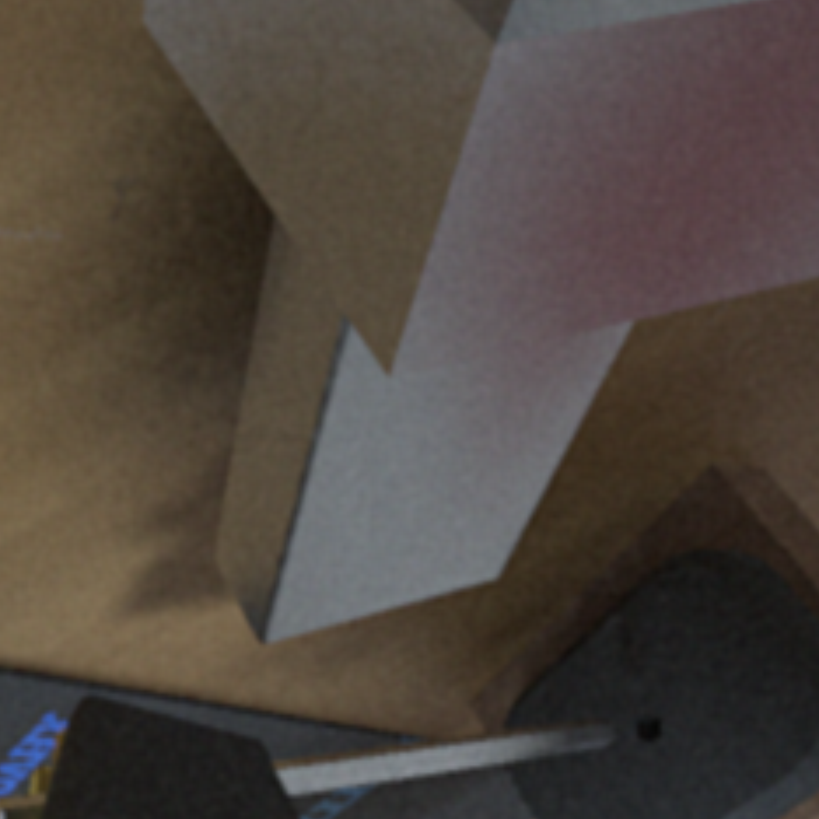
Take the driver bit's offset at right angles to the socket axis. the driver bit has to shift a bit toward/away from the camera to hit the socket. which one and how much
toward, 2 mm
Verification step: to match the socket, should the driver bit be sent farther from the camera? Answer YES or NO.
NO
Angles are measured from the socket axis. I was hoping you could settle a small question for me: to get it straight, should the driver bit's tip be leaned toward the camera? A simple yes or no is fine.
No
